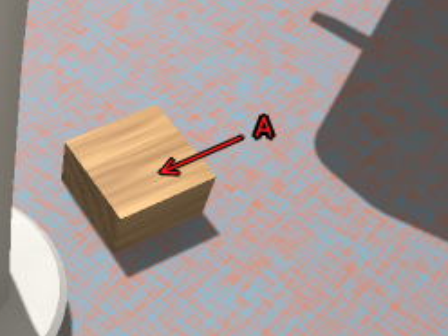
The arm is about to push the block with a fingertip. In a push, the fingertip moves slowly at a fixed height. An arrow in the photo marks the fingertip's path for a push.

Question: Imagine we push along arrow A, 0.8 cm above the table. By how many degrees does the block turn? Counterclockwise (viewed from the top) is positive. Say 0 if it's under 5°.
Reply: 0
